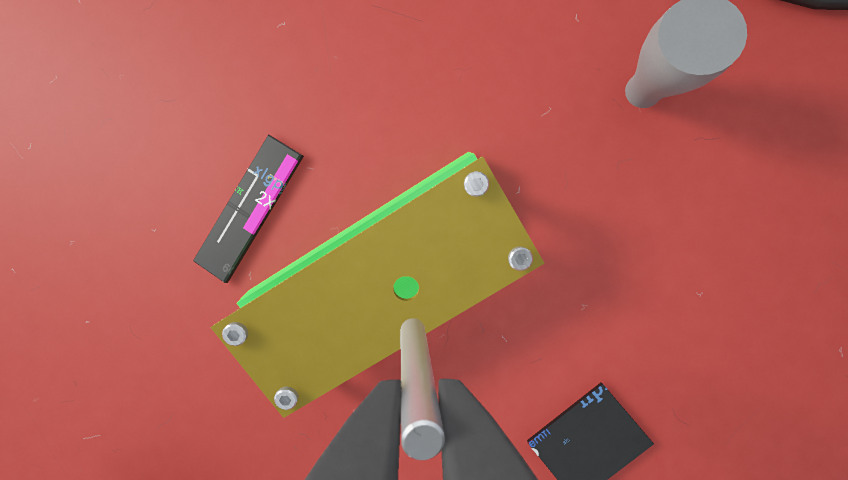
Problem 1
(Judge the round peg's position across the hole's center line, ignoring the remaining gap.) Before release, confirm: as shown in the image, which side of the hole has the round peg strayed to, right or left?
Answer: Right

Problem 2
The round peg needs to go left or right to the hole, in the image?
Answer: Left

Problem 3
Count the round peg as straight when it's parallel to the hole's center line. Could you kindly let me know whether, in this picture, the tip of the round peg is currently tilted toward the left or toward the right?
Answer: The tip is tilted toward the left.

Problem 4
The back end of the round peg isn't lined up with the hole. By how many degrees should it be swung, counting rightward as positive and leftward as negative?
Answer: -2°

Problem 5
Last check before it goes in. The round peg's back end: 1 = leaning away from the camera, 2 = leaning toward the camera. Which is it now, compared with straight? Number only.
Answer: 2

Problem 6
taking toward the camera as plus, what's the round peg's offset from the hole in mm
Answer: -0.8 mm
